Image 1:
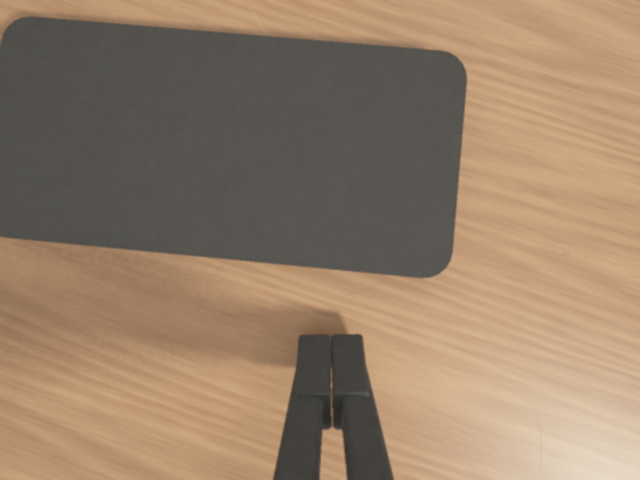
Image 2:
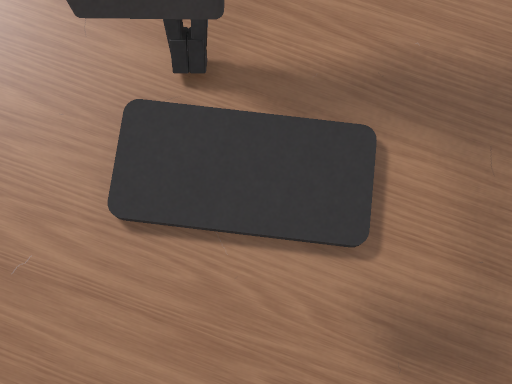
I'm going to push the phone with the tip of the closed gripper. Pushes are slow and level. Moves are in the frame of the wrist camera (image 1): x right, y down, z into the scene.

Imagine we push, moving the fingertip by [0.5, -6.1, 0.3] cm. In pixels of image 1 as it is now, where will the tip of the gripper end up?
[344, 174]

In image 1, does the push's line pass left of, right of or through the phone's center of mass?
Right of it

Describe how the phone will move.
It slides, and turns counterclockwise by about 20° (seen from above).
